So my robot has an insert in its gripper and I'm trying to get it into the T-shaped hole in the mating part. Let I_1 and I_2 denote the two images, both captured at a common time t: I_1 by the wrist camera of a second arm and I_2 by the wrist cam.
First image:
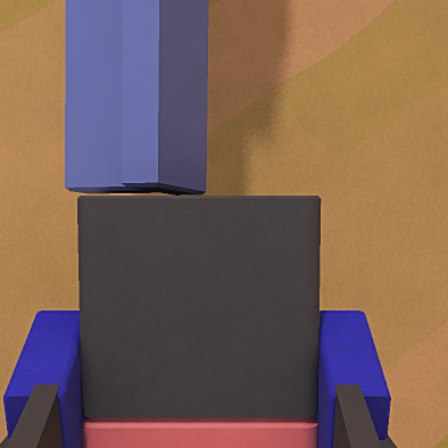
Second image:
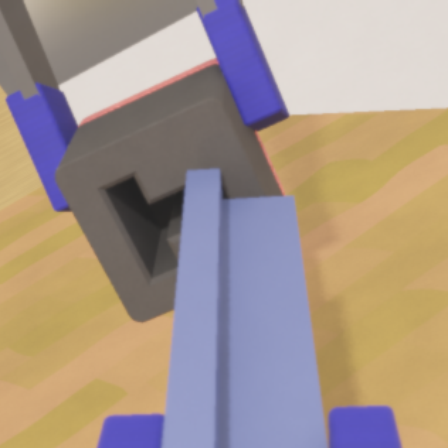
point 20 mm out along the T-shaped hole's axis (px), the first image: (200, 73)
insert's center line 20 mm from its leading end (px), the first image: (129, 73)
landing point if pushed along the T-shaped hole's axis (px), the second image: (243, 214)
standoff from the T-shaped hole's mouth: 0.8 mm
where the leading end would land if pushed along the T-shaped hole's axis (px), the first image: (128, 196)
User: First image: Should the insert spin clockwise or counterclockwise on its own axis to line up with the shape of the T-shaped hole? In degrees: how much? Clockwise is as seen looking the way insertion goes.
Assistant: 21° counterclockwise
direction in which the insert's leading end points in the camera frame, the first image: [-0.01, 1.00, 0.07]
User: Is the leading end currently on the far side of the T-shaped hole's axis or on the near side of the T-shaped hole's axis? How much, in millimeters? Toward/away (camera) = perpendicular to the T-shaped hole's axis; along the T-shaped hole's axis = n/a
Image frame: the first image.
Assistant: 6.1 mm to the far side
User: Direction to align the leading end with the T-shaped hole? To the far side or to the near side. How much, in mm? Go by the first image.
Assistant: 6.1 mm to the near side
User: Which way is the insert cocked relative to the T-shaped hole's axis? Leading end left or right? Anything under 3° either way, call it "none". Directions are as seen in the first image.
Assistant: none
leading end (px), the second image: (243, 215)
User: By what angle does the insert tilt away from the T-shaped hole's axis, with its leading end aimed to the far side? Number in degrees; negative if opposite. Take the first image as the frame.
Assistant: -3
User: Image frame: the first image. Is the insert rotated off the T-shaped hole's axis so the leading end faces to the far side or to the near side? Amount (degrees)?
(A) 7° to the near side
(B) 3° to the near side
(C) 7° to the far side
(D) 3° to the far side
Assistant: B
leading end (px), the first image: (128, 191)
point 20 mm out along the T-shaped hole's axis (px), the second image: (168, 250)
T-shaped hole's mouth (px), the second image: (174, 216)
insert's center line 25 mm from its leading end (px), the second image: (244, 266)
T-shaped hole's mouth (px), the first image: (201, 196)
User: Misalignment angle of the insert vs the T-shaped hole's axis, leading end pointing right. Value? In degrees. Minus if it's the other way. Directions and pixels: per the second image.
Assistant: -1
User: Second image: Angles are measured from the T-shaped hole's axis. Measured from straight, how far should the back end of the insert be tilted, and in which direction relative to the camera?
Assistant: 3°, toward the camera
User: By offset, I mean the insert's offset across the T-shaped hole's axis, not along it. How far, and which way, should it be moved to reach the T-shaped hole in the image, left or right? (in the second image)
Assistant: 13.6 mm left
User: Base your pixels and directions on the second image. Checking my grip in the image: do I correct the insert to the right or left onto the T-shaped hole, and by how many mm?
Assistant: Left, 13.6 mm
